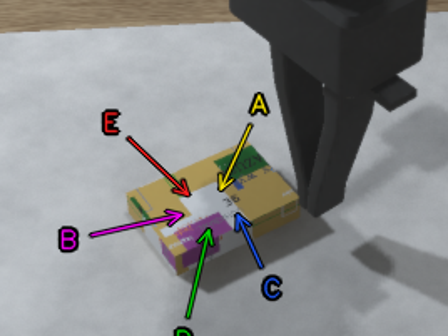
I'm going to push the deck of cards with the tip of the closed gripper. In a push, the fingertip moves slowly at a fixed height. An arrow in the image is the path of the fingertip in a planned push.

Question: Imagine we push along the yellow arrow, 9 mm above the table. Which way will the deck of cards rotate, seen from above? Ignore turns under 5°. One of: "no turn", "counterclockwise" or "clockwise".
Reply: clockwise
